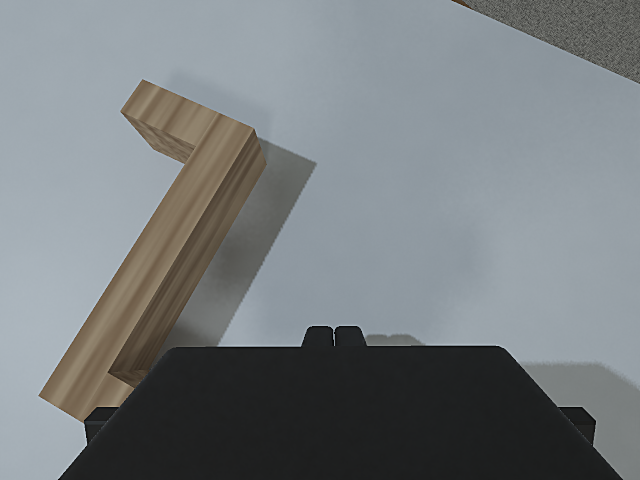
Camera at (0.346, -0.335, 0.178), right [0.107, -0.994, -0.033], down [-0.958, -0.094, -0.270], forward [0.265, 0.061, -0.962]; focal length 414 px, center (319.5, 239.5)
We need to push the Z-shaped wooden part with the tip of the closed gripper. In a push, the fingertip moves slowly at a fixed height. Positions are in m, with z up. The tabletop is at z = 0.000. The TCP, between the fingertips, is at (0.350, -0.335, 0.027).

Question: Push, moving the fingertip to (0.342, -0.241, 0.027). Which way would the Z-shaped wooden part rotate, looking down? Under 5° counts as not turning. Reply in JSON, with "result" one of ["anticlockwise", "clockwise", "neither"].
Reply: {"result": "clockwise"}

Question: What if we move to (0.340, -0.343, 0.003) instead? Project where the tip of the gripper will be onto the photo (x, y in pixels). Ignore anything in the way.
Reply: (351, 372)
